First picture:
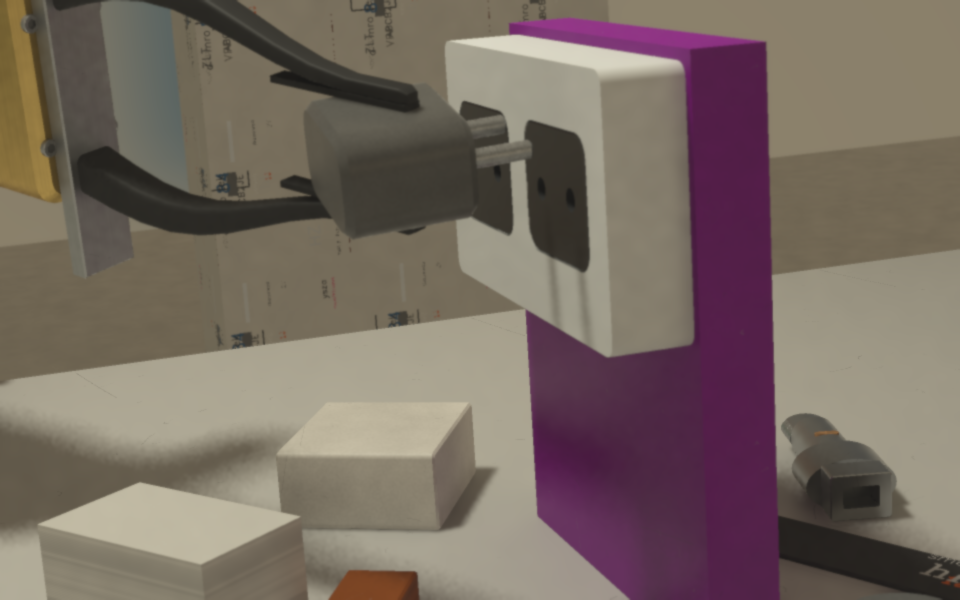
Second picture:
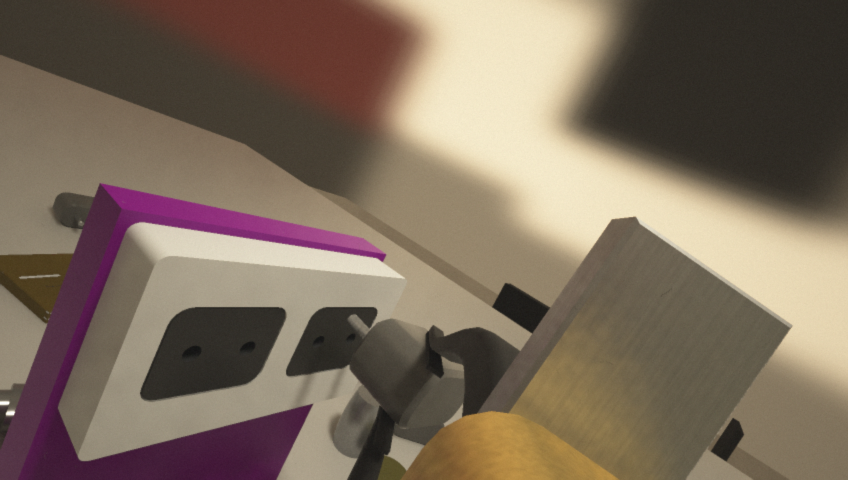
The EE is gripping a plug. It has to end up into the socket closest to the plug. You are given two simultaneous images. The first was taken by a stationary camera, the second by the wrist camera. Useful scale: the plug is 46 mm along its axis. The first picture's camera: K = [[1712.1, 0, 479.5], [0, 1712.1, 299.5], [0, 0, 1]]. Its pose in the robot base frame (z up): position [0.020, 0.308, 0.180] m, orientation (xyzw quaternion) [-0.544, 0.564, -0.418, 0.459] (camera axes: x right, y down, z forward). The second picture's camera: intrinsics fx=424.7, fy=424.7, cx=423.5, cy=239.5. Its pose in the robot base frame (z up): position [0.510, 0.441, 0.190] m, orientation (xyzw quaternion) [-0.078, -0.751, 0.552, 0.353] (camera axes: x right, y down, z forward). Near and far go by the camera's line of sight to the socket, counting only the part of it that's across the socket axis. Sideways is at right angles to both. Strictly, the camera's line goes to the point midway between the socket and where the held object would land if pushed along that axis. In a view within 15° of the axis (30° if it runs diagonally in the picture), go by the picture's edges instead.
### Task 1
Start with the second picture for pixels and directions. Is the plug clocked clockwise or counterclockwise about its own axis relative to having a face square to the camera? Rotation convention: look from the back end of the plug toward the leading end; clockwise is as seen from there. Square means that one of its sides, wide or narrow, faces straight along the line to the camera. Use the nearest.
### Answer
Counterclockwise

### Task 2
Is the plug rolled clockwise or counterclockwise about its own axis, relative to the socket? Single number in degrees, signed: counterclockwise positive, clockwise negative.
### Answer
-11

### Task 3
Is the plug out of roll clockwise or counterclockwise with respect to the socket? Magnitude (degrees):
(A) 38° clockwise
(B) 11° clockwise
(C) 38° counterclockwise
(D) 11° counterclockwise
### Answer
B

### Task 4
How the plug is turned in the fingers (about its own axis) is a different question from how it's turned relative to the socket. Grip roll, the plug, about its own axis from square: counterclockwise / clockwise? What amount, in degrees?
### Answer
0°

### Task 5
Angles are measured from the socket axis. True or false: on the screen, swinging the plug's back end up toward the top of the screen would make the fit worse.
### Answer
False

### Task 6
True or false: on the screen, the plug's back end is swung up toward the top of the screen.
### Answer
False

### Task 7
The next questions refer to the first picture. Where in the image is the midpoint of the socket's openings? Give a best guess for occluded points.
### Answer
[555, 194]

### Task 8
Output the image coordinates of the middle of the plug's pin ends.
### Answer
[517, 136]

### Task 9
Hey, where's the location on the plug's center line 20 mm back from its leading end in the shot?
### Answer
[434, 150]

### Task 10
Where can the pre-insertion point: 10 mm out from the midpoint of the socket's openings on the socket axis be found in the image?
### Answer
[515, 199]

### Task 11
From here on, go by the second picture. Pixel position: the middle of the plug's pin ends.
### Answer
[364, 321]

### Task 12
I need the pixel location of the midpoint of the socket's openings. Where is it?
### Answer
[335, 340]

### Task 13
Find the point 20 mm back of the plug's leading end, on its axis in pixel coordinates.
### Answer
[396, 353]

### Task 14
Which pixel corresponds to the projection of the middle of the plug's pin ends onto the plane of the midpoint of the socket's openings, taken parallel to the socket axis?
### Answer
[350, 310]

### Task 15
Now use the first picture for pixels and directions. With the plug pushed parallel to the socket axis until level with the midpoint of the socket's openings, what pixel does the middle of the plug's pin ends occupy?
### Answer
[553, 132]
